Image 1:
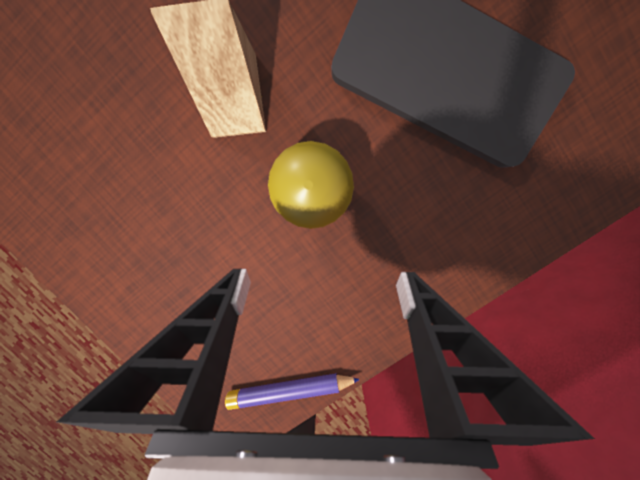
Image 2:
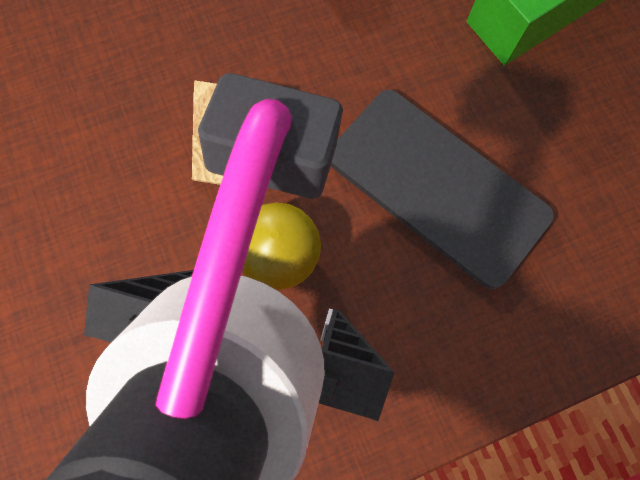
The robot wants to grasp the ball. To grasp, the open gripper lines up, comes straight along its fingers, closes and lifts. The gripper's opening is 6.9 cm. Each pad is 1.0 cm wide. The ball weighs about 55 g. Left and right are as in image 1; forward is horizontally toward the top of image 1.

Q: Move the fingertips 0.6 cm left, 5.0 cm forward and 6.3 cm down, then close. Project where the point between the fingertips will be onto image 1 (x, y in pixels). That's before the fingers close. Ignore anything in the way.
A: [315, 176]

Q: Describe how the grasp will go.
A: It's held firmly, and lifts cleanly.

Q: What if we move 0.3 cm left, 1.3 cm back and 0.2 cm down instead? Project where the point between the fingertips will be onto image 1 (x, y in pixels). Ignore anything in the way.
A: [317, 301]

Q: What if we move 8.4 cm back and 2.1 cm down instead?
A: [322, 394]

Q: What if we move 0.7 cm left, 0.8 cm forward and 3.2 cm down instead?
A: [310, 245]

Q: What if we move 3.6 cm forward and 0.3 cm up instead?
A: [323, 197]

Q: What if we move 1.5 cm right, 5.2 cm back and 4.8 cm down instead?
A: [344, 323]

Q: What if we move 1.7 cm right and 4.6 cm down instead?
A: [350, 252]

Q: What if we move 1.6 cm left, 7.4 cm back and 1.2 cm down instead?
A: [295, 392]

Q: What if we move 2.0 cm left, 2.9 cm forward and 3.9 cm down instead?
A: [291, 208]
